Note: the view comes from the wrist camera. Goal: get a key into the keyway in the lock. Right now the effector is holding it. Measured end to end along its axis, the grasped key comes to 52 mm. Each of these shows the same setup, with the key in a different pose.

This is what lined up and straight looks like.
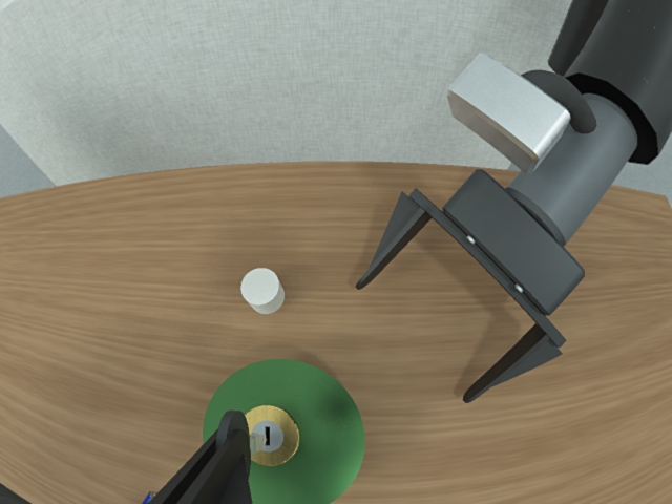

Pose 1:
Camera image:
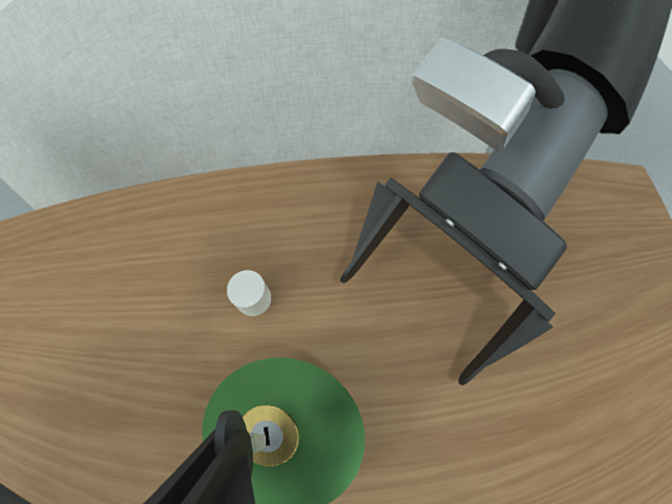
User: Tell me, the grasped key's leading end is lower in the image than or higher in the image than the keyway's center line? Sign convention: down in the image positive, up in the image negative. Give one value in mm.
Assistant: 0.0

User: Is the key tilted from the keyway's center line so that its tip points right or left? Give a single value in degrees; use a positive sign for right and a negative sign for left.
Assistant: 0

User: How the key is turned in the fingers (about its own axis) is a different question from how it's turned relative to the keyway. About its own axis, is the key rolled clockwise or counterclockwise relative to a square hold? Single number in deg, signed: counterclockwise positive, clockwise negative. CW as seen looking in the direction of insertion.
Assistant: 6

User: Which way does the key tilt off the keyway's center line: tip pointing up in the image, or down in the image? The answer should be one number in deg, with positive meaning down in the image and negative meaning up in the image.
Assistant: 0

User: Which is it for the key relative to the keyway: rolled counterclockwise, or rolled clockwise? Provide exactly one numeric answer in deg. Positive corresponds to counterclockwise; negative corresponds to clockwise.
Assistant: 0

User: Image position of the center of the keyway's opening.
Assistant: [266, 436]

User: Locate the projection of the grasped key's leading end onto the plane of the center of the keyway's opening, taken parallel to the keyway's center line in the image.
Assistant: [266, 436]
